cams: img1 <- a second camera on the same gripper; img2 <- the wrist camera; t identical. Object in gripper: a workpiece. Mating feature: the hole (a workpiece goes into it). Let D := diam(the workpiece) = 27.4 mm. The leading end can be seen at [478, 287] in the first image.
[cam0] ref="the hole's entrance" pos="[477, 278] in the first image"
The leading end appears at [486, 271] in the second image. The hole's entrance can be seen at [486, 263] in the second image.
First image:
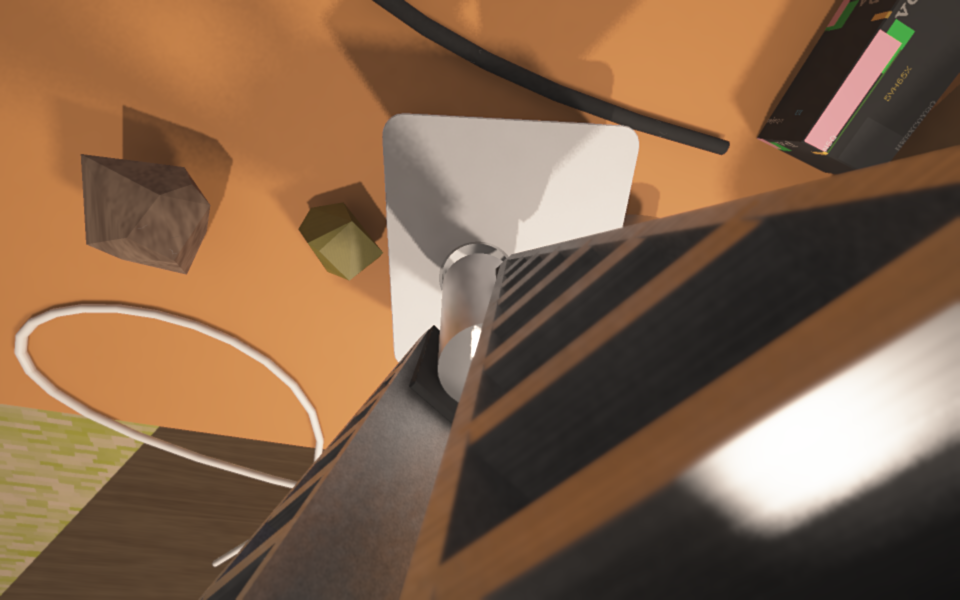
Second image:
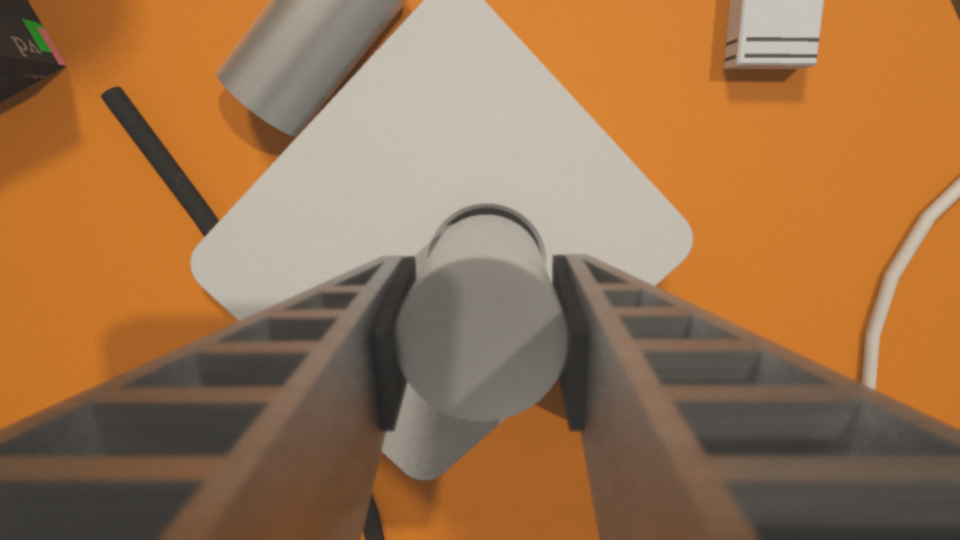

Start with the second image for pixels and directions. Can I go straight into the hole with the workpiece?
Yes. It's lined up and straight, so guide it straight in.
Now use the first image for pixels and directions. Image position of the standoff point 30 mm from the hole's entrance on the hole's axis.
[482, 313]
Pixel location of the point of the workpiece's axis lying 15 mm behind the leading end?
[481, 305]
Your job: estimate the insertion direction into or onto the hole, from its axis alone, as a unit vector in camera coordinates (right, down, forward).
[-0.07, -0.43, 0.90]
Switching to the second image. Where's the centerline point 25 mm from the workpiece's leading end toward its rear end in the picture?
[484, 298]
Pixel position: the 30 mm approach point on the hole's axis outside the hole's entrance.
[484, 292]
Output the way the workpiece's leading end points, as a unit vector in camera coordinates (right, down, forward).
[0.03, -0.22, 0.98]
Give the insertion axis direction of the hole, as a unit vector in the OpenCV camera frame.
[0.03, -0.22, 0.98]
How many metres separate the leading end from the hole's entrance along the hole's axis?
0.0095 m
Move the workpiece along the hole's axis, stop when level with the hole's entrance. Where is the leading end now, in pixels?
[486, 263]
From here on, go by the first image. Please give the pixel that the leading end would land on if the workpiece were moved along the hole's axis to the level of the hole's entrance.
[477, 278]
